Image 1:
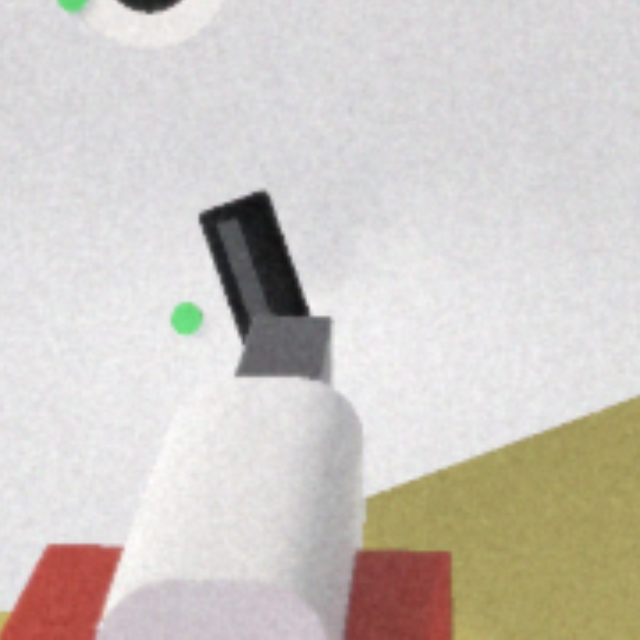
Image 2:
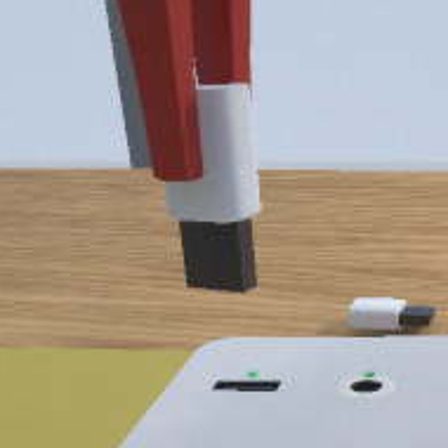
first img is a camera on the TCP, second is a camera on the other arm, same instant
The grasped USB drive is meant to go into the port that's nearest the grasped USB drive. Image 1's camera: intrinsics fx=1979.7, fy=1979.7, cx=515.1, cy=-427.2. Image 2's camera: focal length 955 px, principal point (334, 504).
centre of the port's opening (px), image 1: (262, 289)
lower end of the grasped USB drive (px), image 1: (290, 421)
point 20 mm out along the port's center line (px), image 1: (234, 417)
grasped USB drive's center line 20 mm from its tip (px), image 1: (246, 612)
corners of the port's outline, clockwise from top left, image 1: (196, 213), (266, 187), (329, 365), (258, 391)
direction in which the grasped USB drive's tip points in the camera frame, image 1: [-0.01, 0.00, 1.00]
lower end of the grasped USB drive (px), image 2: (222, 287)
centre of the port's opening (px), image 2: (246, 385)
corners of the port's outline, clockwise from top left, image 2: (217, 380), (282, 380), (276, 391), (210, 390)
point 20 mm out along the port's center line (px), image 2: (234, 278)
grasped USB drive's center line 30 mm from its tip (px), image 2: (201, 98)
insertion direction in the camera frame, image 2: [0.06, 0.87, 0.49]
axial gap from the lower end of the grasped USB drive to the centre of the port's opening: 0.0193 m
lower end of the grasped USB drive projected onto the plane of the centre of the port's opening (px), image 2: (234, 391)
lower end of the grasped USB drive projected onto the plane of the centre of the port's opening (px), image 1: (310, 298)
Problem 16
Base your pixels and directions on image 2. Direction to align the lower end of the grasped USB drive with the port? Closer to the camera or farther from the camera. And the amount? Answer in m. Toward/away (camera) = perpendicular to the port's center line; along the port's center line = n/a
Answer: farther, 0.0021 m
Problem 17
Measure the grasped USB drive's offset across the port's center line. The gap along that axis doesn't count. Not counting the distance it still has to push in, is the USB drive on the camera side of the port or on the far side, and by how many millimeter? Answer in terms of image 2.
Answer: On the camera side, 2.1 mm.
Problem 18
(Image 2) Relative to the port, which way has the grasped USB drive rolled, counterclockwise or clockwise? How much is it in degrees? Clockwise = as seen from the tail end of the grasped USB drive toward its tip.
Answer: clockwise, 21 degrees
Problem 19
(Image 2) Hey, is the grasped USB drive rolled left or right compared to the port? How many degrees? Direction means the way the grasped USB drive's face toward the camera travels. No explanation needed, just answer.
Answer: left, 21 degrees
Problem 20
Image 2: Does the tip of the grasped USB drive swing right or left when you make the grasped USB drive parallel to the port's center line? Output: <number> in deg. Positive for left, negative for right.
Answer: -1
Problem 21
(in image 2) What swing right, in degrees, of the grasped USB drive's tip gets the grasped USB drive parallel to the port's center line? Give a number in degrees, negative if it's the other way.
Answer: 1
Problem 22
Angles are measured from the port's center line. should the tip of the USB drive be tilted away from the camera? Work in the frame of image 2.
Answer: yes
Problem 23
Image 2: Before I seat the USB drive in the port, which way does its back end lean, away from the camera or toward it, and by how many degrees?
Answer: Away from the camera, by 2 degrees.
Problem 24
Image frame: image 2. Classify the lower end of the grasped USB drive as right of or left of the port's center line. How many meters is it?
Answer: left, 0.0023 m
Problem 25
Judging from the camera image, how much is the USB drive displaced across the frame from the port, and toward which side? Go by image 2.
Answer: 2.3 mm toward the left
